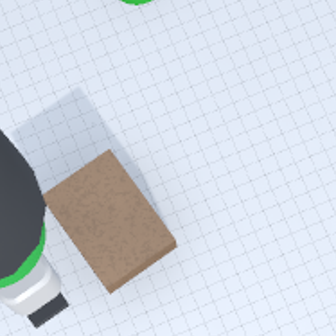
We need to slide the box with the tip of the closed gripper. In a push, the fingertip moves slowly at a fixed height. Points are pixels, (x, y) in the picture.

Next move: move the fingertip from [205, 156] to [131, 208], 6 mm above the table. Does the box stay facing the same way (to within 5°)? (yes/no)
yes
